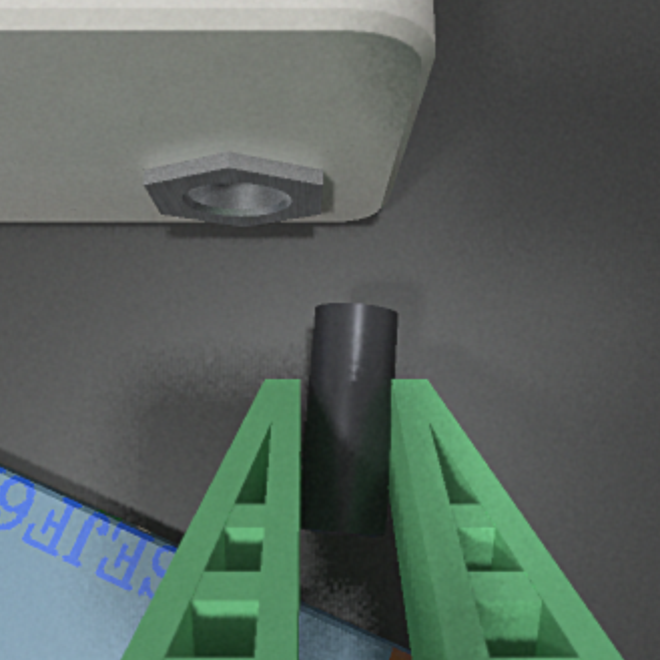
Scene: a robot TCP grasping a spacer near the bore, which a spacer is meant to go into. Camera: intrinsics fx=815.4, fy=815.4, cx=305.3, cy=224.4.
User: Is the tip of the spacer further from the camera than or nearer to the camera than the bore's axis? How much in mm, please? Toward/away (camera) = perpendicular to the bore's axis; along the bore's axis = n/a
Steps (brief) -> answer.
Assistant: Tip at [356, 311], bore at [237, 200]
Gap along the axis ≈ 13.9 mm
Pushed straight in, it lands at [354, 207]
Its miss has a component of 6.2 px further from the camera
Scale that way ≈ 2.27 px/mm
Offset = 6.2 / 2.27 = 2.7 mm
Final answer: Further, 2.7 mm
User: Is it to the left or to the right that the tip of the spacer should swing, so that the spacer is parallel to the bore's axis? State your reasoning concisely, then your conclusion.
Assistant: Tip at [356, 311]
20 mm back along its center line: [345, 473]
If it were straight, that would be at [359, 474]
The difference has a component of 14.4 px to the left
At about 8.23 px/mm, that's 14.4 / 8.23 = 1.7 mm
Its tail end leans asin(1.7 / 20) = 5° that way, so its tip points to the right
Final answer: Left
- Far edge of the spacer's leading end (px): [353, 318]
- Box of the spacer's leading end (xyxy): [315, 302, 398, 318]
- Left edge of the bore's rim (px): [188, 200]
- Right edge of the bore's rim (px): [285, 200]
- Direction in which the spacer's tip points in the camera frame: [0.09, -0.96, 0.27]
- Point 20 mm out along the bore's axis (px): [233, 356]
